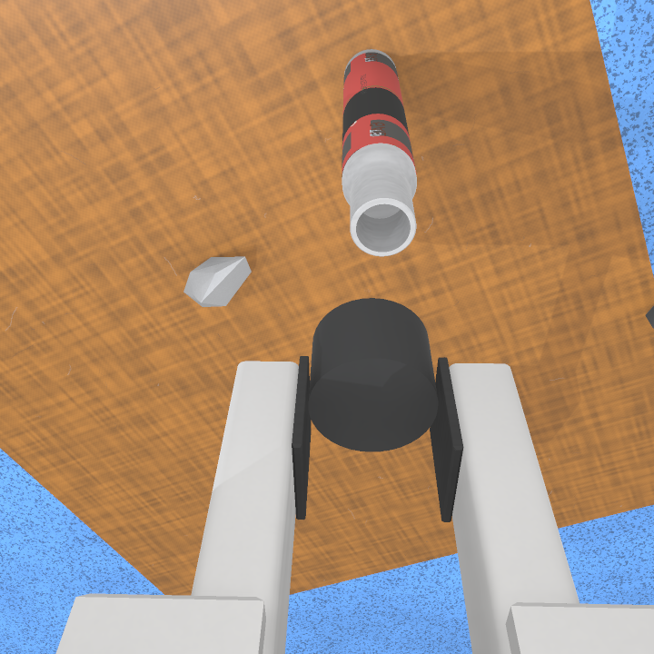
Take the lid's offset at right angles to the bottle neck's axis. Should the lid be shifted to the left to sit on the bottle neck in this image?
No
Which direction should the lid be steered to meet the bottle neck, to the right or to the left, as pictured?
It should be steered to the right.
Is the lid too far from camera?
Yes
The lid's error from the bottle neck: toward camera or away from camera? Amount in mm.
Away from camera, 2 mm.
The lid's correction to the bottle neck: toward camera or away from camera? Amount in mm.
Toward camera, 2 mm.
